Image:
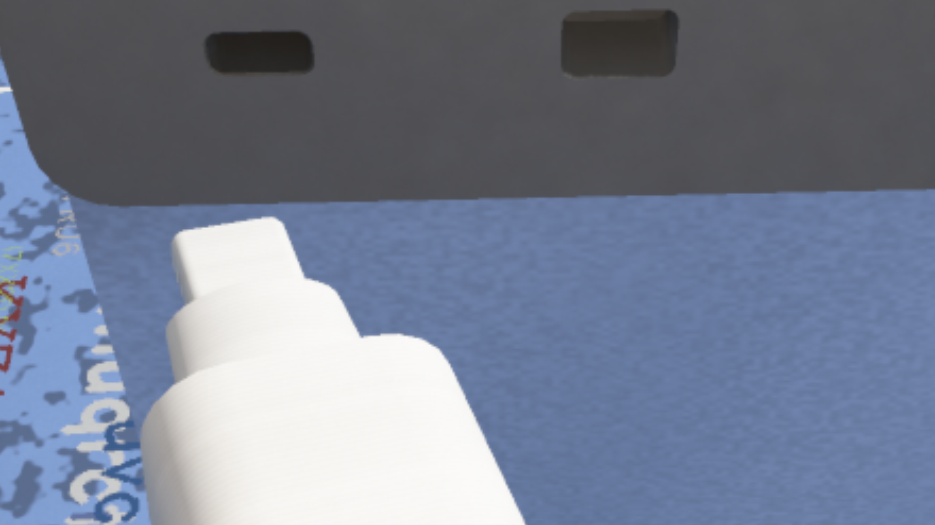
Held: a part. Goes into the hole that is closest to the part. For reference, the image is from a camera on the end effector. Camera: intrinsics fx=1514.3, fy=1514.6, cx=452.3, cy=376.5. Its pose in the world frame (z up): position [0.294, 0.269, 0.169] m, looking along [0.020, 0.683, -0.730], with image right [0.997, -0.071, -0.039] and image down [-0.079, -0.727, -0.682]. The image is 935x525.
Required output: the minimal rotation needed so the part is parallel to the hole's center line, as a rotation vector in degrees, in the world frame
[1, 0, -19]

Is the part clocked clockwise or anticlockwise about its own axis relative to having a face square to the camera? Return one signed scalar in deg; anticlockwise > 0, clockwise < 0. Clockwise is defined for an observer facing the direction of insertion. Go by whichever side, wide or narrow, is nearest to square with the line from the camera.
-12.5

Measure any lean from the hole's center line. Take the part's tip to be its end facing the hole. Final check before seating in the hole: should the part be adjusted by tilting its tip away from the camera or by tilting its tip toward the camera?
It should be adjusted by tilting its tip 5.9° toward the camera.

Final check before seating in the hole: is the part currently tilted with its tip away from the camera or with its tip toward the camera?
It is tilted with its tip 5.9° away from the camera.

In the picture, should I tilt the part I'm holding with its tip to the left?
No

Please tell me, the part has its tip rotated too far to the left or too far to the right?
Too far to the left.

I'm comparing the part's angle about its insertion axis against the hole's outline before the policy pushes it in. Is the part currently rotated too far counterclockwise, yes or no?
No.

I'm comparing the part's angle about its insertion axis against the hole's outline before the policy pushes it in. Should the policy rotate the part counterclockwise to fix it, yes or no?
Yes.

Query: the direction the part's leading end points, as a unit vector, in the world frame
[-0.25, 0.97, -0.01]

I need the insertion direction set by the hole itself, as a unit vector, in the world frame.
[0.08, 1.00, 0.00]
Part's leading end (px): [227, 242]
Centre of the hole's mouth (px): [259, 54]
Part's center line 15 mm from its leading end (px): [280, 392]
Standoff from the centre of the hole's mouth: 22.1 mm
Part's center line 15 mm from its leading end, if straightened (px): [199, 405]
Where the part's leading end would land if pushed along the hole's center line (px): [259, 54]
